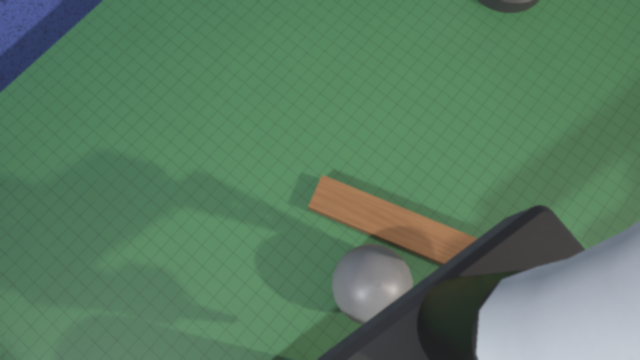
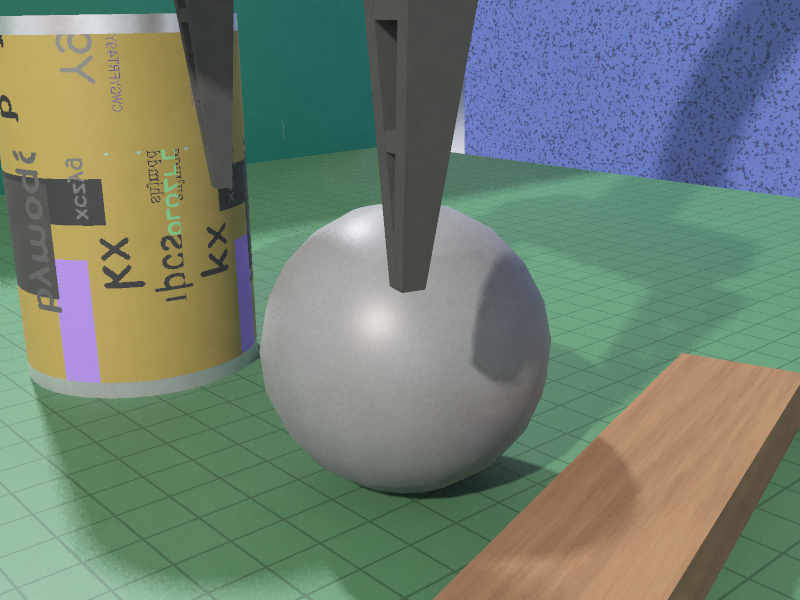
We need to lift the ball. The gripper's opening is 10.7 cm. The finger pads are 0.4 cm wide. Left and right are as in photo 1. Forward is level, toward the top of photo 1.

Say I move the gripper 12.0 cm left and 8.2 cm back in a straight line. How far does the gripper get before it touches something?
About 1.6 cm
